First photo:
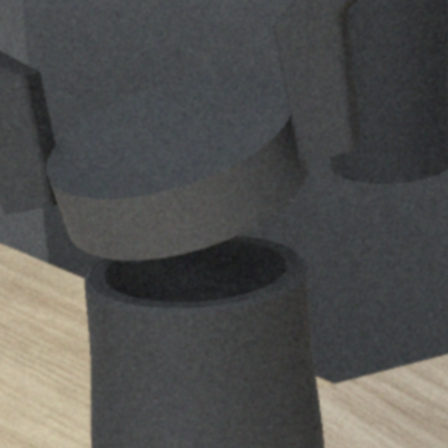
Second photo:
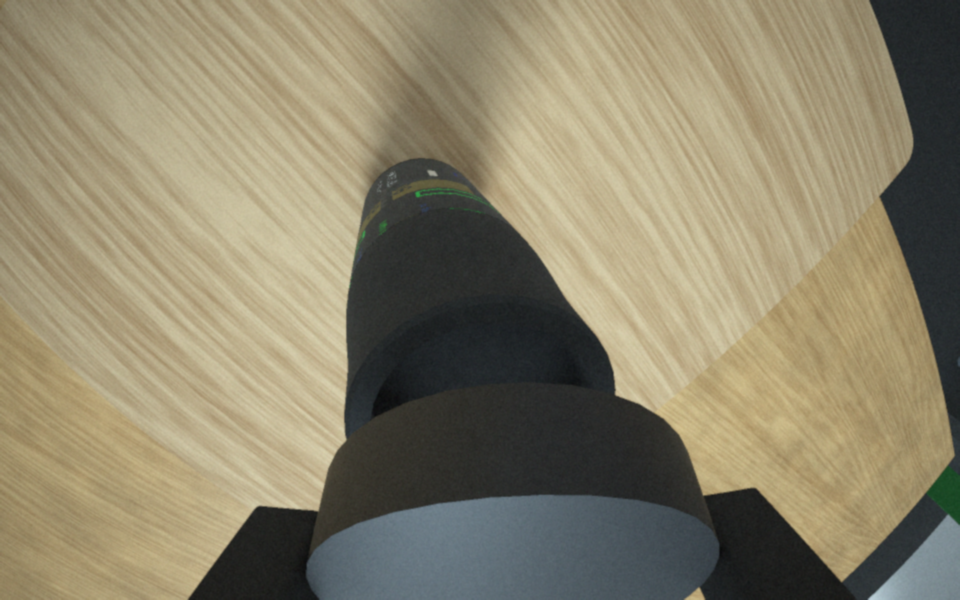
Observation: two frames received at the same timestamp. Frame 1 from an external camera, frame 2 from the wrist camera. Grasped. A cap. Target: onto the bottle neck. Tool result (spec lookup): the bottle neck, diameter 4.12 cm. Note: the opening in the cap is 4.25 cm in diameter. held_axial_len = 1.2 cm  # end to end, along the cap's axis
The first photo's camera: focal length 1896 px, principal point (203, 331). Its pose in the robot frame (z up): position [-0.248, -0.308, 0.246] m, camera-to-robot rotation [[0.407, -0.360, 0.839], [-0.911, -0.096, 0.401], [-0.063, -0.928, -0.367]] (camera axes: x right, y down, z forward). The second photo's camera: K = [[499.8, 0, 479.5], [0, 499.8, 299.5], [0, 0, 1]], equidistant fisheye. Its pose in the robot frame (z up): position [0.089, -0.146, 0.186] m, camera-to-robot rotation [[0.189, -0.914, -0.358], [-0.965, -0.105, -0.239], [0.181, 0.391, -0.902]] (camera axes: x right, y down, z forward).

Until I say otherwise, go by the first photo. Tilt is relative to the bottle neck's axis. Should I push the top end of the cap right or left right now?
Right
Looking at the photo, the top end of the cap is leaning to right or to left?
left
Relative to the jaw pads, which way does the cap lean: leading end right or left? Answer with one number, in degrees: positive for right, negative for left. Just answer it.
0.0
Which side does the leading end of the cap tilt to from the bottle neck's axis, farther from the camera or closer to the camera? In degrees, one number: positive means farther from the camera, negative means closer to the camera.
8.9
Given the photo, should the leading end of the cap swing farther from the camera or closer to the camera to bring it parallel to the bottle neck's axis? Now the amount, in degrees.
closer, 8.9°
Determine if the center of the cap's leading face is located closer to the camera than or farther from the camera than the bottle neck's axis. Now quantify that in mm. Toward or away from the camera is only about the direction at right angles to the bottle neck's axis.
closer, 1.6 mm
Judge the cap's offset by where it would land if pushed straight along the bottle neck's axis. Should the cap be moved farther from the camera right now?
Yes
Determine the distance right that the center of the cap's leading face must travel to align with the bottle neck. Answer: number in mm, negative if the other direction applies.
0.4
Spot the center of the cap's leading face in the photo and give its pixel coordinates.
(188, 194)
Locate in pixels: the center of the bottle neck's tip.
(195, 269)
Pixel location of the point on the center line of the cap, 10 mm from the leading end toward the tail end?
(172, 145)
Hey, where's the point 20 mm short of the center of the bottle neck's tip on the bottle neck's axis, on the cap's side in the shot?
(188, 164)
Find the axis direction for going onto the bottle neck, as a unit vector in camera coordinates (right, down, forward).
[0.06, 0.93, 0.37]
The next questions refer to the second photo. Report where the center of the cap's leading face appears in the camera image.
(510, 509)
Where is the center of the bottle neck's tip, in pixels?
(486, 427)
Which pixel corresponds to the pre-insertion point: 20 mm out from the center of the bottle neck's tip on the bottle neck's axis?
(520, 529)
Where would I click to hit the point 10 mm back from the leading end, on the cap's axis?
(513, 581)
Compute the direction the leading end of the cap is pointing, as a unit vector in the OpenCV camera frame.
[-0.01, -0.57, 0.82]
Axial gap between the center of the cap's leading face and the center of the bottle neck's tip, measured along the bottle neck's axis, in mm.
15.0 mm
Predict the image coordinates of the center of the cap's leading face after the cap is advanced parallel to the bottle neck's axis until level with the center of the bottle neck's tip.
(486, 435)
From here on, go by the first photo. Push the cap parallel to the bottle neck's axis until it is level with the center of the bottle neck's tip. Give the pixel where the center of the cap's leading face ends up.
(193, 272)
